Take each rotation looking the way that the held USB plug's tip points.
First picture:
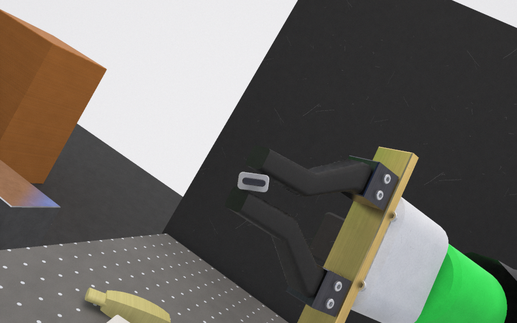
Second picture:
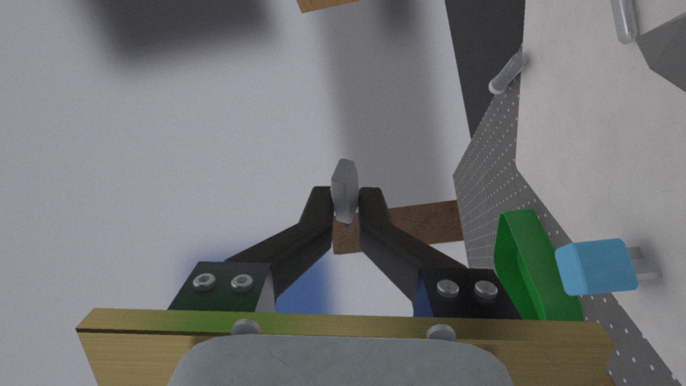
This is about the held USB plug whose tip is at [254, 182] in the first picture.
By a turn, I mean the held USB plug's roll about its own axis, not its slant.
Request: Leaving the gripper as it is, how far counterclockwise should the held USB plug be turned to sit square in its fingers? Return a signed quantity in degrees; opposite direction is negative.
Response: 19
